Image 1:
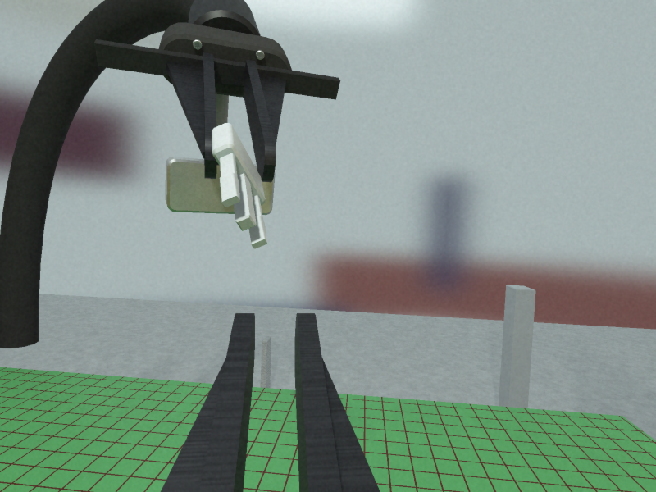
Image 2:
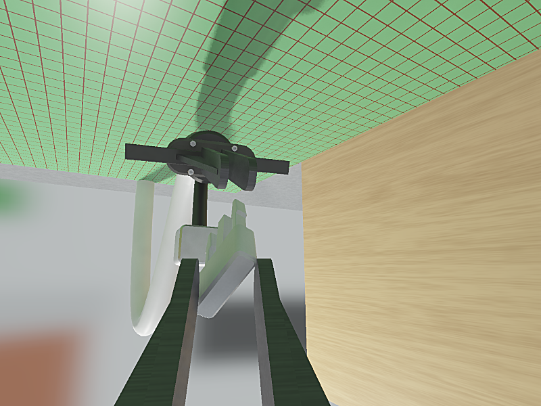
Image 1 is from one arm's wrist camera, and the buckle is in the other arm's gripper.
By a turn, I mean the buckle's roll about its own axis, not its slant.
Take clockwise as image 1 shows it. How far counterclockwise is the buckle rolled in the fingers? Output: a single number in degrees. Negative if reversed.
31
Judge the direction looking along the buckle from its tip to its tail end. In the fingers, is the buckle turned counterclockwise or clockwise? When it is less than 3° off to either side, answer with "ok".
counterclockwise
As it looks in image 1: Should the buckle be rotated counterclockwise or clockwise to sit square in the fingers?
clockwise
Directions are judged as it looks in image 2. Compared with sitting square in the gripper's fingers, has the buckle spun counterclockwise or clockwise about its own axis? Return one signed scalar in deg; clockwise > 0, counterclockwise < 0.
31
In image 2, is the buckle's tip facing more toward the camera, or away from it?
away
